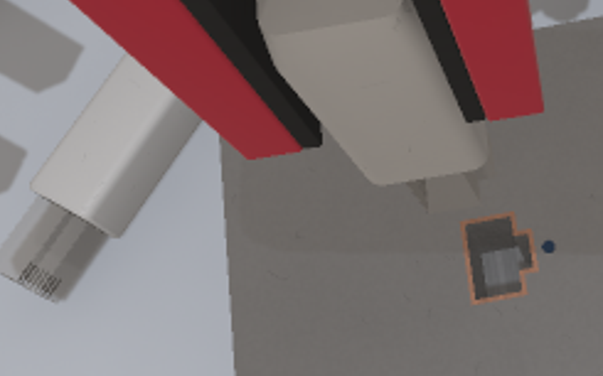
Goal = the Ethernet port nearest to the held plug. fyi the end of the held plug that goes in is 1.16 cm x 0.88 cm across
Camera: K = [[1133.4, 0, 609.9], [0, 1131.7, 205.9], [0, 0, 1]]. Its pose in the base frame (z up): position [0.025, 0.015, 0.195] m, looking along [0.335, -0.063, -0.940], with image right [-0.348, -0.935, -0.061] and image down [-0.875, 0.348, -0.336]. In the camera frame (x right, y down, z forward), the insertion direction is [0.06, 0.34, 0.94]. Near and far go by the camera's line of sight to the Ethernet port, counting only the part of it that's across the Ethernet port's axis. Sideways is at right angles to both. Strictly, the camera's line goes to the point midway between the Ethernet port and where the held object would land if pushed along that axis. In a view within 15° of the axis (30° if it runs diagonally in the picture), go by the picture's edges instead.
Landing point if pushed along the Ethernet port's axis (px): [492, 246]

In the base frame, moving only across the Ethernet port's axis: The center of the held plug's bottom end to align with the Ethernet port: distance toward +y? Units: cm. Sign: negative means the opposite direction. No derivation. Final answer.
0.05
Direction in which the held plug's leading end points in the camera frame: [0.07, 0.31, 0.95]
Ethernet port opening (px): [493, 257]

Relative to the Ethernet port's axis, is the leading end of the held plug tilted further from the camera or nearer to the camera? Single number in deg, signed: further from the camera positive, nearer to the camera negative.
1

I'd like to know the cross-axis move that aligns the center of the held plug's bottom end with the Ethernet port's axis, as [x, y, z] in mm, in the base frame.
[-1.8, 0.5, 0.0]
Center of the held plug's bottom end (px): [450, 166]

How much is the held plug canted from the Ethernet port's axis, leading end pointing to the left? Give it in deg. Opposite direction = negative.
-1

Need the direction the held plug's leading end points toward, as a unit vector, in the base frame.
[0.02, -0.02, -1.00]
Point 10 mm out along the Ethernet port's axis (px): [482, 237]
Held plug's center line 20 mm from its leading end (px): [412, 104]
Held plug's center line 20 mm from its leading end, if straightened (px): [415, 98]

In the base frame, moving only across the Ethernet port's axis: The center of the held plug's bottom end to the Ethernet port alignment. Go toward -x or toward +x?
-x

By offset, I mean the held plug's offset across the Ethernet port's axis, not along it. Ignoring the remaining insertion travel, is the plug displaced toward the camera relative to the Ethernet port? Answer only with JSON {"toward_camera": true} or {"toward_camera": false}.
{"toward_camera": false}

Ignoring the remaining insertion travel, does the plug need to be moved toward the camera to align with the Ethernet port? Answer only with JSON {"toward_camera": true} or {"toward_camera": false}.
{"toward_camera": true}
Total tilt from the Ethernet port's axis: 2 degrees
